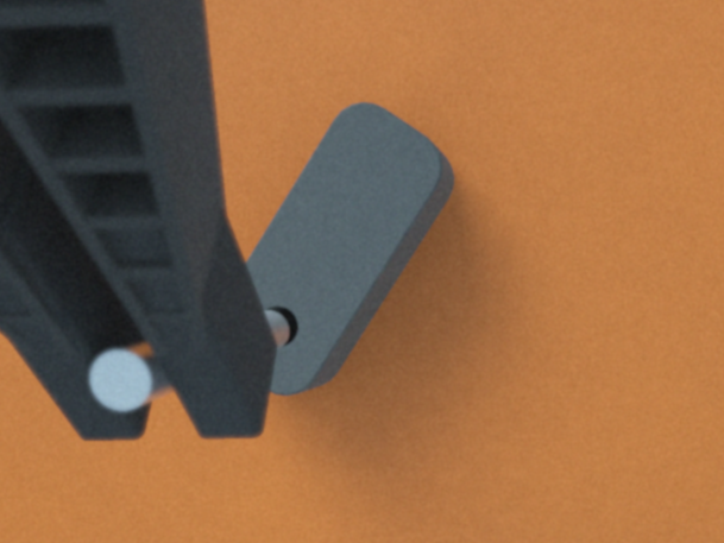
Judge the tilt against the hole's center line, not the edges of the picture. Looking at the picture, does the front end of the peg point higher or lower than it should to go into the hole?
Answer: higher
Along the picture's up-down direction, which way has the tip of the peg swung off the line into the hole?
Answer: Upward
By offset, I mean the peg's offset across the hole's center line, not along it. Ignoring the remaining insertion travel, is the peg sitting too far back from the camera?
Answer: No.
